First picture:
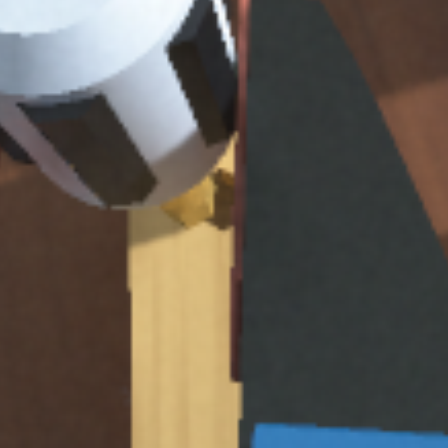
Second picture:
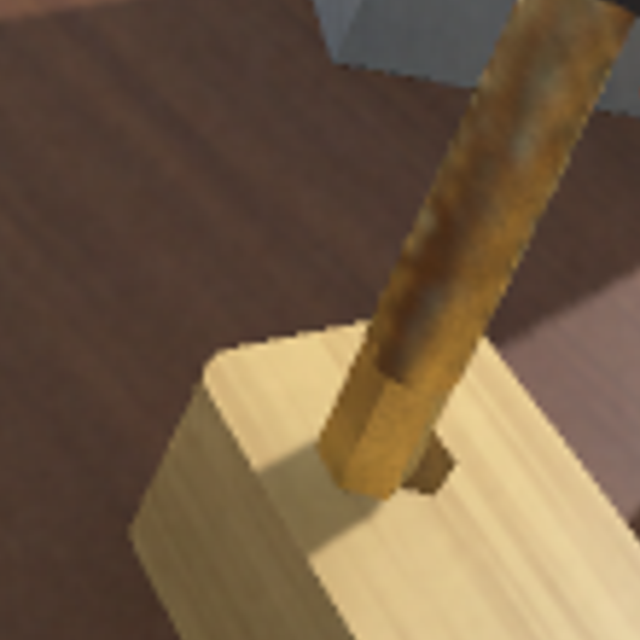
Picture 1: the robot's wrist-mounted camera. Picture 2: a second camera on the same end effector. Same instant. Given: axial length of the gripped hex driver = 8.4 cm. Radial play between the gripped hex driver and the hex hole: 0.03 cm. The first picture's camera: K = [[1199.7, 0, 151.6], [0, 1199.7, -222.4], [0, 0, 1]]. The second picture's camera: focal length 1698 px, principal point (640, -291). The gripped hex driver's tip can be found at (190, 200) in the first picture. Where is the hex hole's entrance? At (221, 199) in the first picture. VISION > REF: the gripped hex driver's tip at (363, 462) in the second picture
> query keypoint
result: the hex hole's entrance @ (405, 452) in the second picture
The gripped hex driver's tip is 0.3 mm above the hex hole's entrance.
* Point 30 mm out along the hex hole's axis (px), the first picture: (207, 138)
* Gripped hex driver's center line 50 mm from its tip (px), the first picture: (124, 81)
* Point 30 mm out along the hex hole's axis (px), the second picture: (587, 106)
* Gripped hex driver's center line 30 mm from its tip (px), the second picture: (529, 108)
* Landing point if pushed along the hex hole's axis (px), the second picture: (361, 465)
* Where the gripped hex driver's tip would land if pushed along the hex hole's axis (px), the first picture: (190, 200)

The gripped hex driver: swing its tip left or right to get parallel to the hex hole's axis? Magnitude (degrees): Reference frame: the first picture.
Left, 3°

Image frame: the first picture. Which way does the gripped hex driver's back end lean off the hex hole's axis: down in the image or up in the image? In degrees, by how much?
0°

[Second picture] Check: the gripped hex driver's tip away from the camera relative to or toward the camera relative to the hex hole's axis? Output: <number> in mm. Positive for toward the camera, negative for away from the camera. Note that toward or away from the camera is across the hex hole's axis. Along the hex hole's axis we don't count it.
3.2

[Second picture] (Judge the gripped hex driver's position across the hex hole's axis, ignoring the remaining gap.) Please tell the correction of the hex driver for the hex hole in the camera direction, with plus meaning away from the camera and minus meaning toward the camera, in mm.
+3.2 mm
